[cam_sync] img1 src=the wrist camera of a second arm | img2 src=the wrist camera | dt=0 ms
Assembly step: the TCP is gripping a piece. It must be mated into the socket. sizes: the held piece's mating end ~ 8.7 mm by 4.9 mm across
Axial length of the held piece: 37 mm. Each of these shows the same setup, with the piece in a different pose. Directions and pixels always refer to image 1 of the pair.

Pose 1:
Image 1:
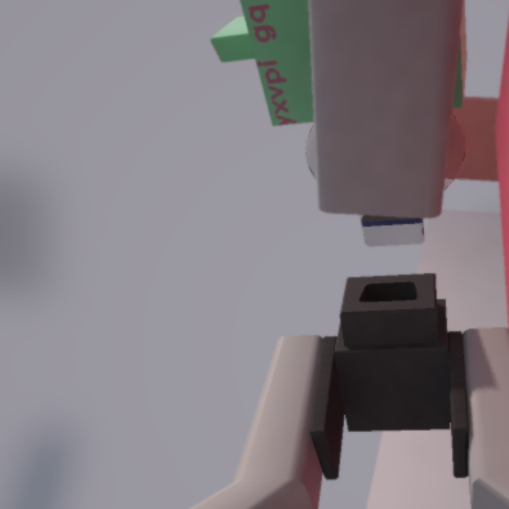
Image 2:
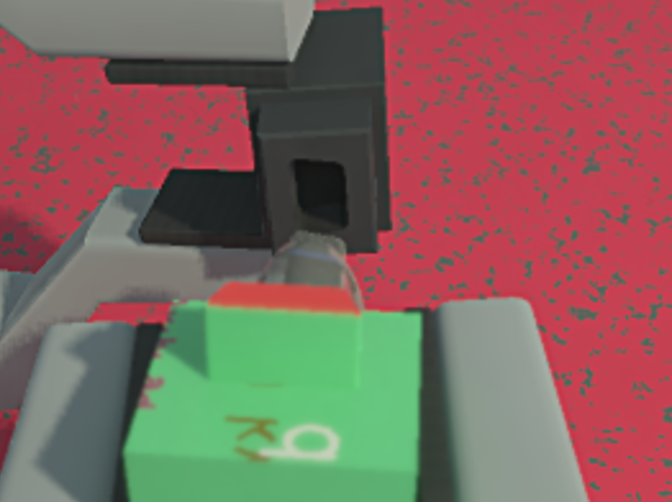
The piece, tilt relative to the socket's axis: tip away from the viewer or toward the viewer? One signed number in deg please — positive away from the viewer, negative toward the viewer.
3

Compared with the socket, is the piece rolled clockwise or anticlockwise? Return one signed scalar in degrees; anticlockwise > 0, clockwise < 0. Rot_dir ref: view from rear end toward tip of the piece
-5
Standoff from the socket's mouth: 9 mm

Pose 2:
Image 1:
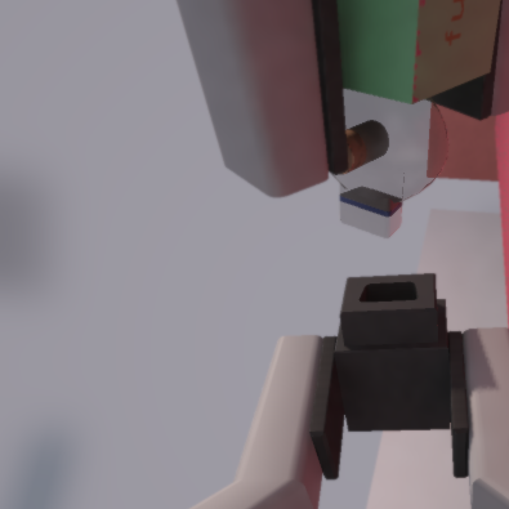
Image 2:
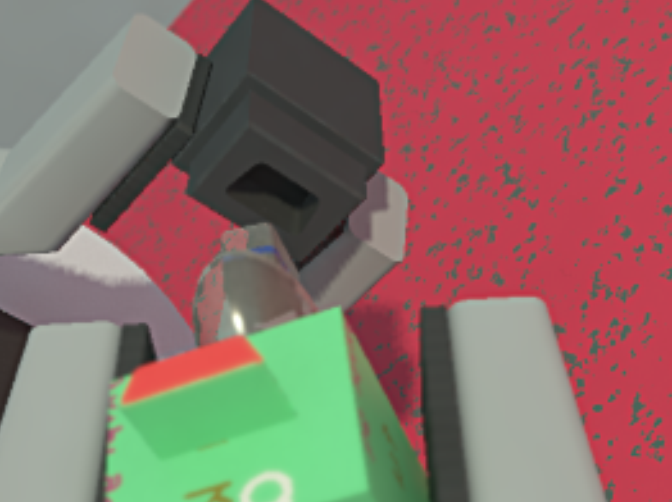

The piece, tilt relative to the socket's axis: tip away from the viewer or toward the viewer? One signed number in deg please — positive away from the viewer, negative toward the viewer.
1

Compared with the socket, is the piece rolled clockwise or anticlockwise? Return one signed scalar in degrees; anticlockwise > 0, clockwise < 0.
-32
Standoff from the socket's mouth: 11 mm

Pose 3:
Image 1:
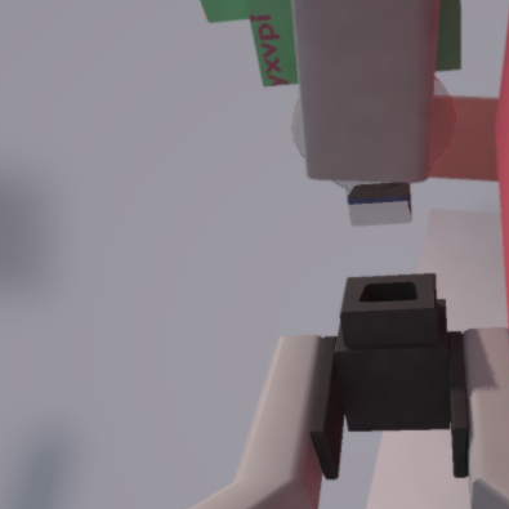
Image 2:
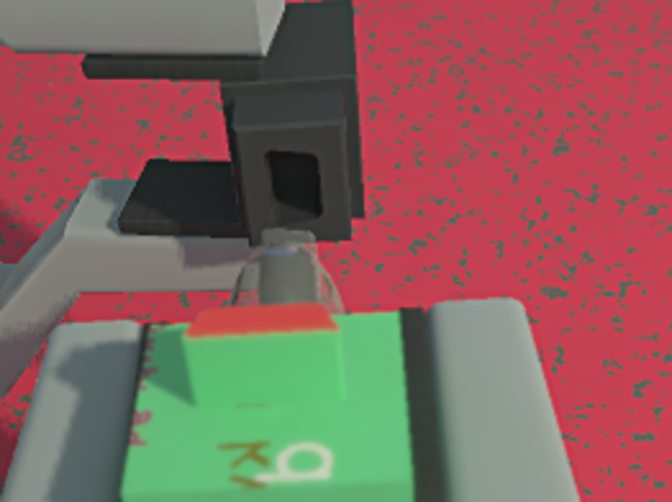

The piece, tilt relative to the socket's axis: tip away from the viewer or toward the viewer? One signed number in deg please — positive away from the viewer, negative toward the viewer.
0

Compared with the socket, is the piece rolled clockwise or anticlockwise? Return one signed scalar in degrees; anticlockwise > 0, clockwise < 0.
0
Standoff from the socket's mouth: 13 mm

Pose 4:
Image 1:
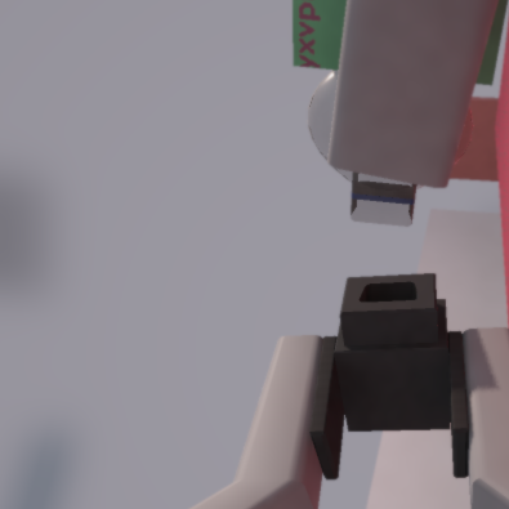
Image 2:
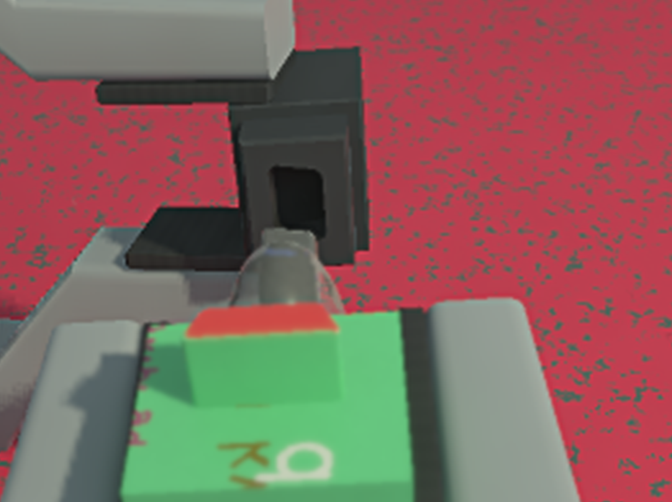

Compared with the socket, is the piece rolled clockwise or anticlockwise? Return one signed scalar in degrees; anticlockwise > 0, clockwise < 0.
0
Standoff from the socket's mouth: 13 mm

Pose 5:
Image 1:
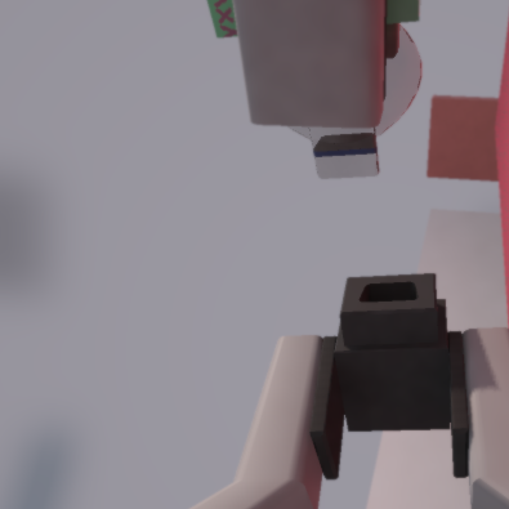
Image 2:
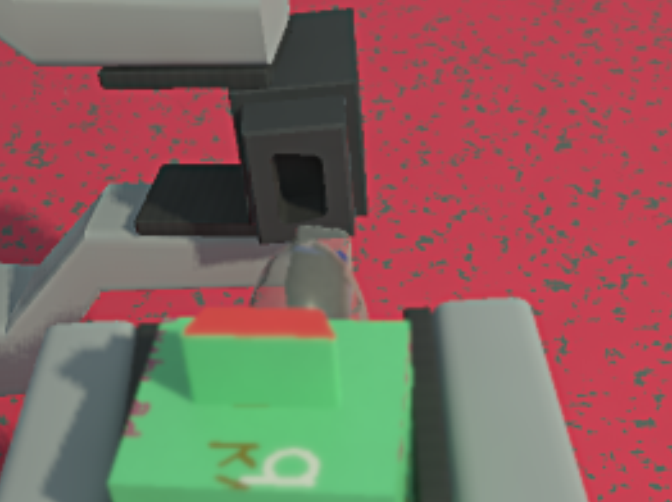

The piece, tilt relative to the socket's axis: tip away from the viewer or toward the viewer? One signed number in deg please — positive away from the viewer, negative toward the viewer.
7

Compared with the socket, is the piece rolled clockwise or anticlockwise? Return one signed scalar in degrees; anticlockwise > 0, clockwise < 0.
-1
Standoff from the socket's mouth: 19 mm

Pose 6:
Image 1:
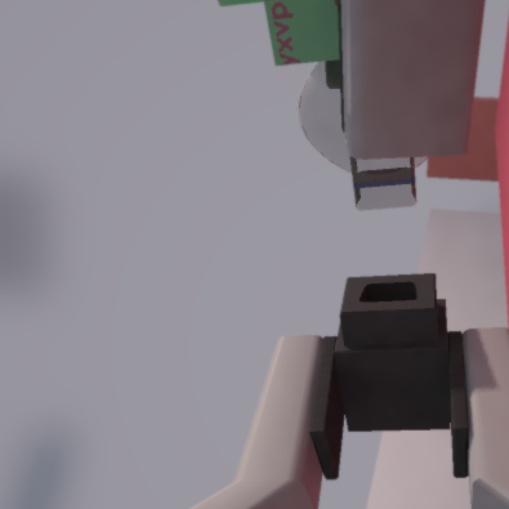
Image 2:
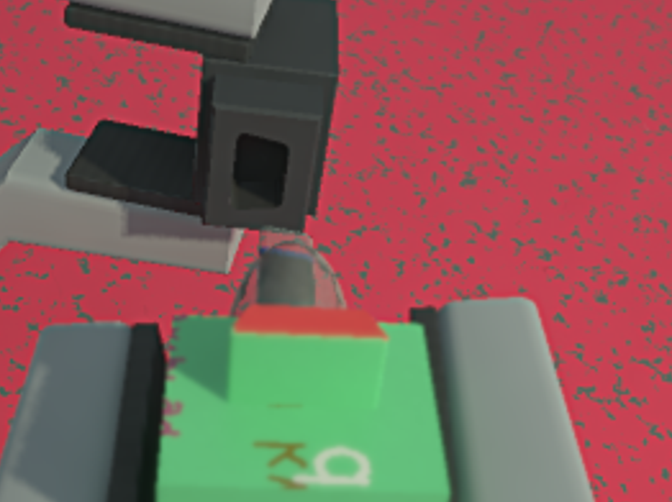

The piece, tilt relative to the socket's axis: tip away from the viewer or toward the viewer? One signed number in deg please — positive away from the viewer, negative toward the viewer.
-2

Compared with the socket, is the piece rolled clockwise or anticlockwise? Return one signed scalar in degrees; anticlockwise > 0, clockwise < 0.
3
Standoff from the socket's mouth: 14 mm
